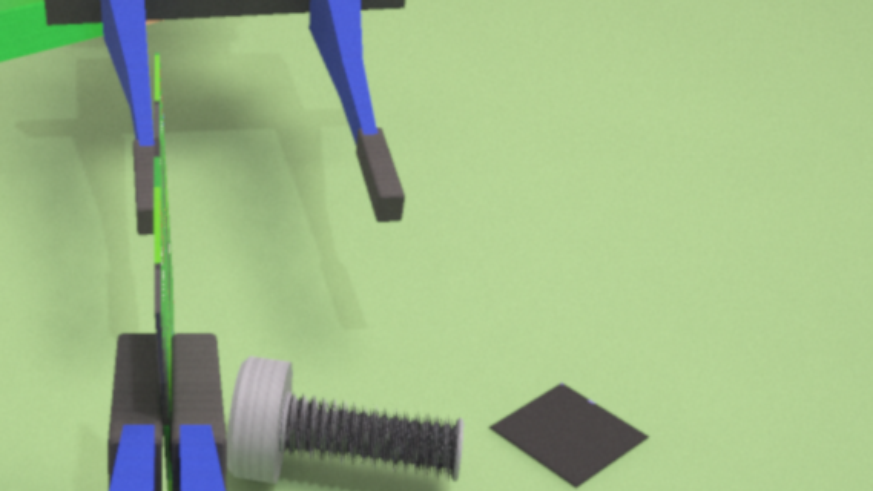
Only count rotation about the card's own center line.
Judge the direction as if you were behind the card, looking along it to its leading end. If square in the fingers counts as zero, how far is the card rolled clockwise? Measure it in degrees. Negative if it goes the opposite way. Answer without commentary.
-3
